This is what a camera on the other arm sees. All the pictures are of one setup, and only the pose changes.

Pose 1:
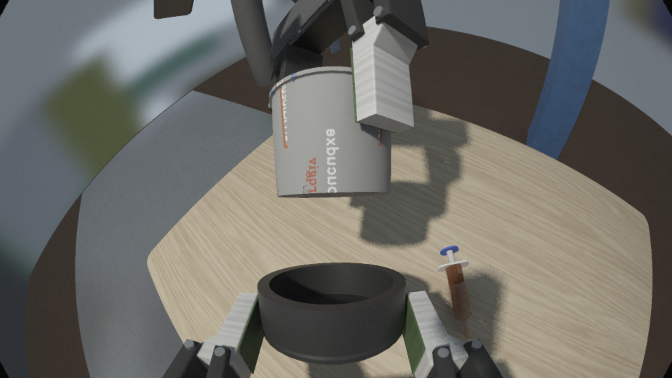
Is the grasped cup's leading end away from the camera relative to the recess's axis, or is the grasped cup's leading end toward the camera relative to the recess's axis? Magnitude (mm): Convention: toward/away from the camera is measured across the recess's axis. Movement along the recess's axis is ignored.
1 mm toward
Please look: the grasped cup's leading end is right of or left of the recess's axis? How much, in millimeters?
3 mm right

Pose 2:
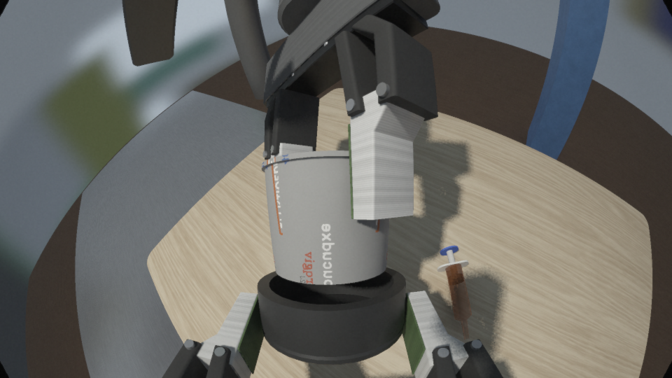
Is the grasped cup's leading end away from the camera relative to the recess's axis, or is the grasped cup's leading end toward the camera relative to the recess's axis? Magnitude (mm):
0 mm
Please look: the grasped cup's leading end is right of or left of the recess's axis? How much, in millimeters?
0 mm

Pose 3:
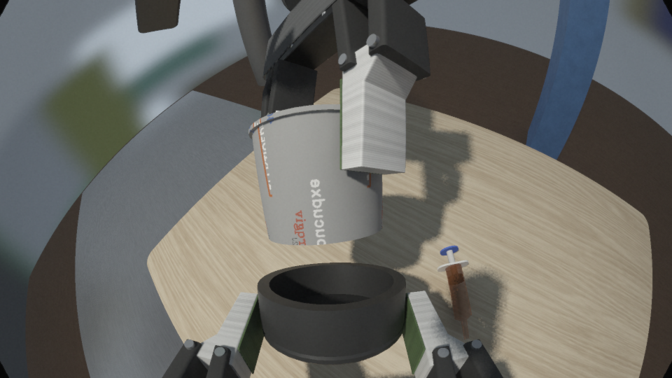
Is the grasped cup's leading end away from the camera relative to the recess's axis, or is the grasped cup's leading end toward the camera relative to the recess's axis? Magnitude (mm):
2 mm toward
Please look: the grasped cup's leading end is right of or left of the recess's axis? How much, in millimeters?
2 mm left

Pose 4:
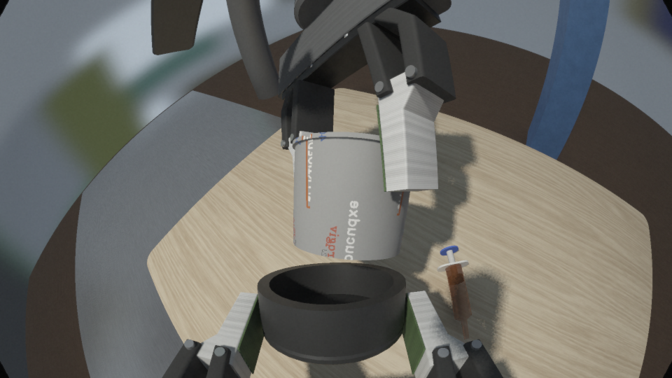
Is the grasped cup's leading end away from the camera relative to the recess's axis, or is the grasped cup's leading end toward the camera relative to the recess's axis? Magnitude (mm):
6 mm away
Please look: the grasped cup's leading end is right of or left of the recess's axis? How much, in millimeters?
8 mm right

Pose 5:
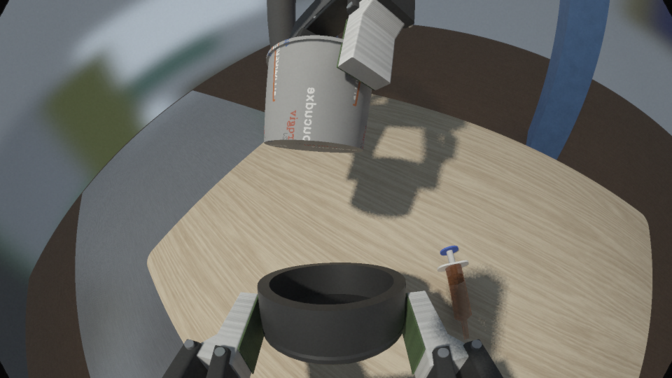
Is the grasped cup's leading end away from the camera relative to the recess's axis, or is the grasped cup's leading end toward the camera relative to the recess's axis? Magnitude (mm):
12 mm away
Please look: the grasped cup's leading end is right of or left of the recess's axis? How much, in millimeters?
7 mm left

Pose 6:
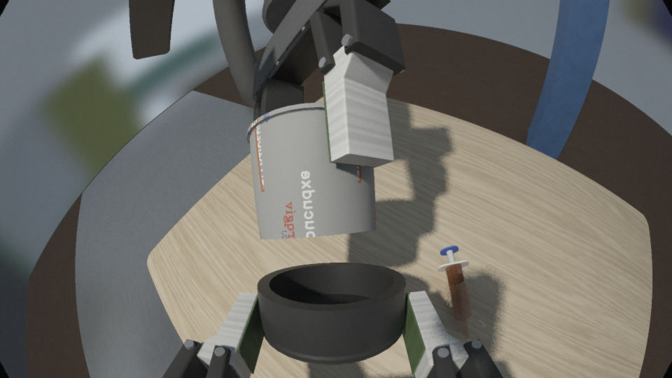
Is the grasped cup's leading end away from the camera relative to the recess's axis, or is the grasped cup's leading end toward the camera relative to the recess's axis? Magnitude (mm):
4 mm toward
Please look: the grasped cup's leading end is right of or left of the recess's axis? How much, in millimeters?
5 mm left

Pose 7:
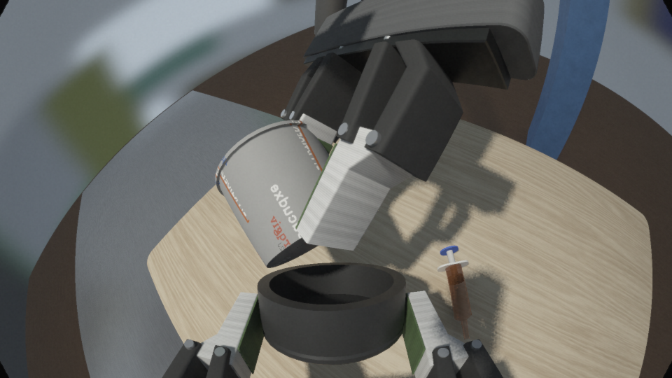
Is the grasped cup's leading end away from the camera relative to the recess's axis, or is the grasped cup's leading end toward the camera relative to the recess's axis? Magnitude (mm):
2 mm away
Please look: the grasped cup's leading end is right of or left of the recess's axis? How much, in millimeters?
7 mm left

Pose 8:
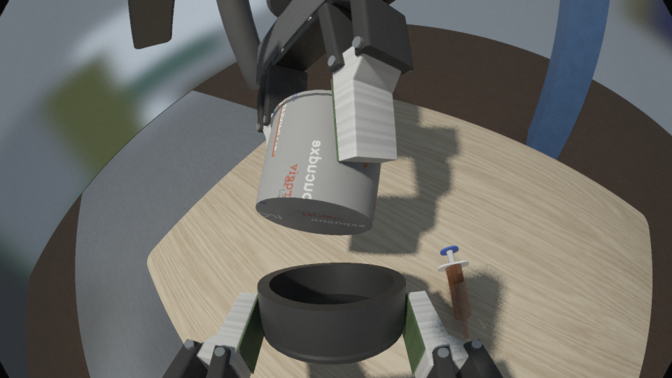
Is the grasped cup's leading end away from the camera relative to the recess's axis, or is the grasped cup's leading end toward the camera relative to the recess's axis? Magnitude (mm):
6 mm toward
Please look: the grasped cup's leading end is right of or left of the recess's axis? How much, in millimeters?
8 mm left
